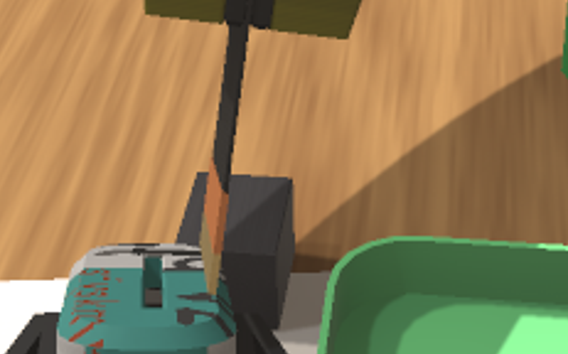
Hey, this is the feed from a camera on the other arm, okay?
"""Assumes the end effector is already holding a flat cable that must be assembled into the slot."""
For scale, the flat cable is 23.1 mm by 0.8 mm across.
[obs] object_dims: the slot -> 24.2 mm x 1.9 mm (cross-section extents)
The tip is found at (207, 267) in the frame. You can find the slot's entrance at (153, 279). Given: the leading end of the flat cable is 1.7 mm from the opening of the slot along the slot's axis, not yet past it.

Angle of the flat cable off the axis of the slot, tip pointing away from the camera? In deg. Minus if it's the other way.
0

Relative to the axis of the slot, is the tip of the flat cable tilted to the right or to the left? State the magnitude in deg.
Left, 7 degrees

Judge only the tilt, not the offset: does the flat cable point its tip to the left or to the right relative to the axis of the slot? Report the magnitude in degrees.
Left, 7 degrees

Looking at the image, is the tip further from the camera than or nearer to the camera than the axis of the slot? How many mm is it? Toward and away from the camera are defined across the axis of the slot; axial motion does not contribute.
Nearer, 1 mm

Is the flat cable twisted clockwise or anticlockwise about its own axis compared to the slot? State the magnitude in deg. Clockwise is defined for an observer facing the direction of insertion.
0 degrees
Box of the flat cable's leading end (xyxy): [199, 243, 215, 294]
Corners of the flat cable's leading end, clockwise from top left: (199, 243), (206, 244), (215, 294), (207, 293)
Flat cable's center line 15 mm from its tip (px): (225, 126)
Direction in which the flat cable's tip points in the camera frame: [-0.12, 0.99, 0.10]
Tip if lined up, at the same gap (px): (153, 263)
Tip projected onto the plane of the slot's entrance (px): (207, 282)
